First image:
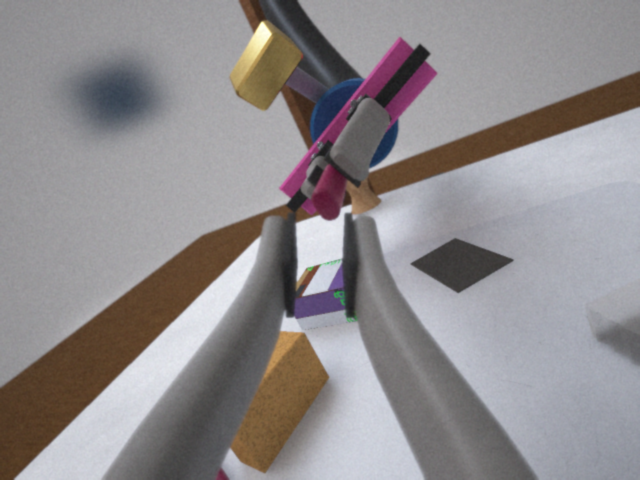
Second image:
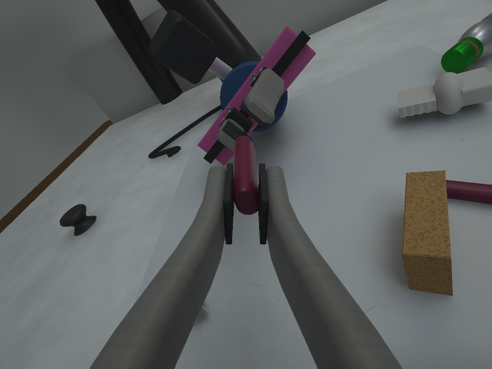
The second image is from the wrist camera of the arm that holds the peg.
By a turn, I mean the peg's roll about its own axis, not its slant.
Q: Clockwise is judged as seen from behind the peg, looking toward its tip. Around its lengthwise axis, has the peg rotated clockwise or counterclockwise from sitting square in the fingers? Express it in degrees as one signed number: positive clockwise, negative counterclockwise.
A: -19
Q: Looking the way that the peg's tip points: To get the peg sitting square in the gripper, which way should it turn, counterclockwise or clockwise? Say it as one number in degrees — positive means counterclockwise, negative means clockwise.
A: -19
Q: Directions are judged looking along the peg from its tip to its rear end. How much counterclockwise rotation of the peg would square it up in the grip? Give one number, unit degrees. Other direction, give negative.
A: 19
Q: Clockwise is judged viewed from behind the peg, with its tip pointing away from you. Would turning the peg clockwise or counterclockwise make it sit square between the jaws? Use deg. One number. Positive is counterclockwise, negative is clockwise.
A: -19
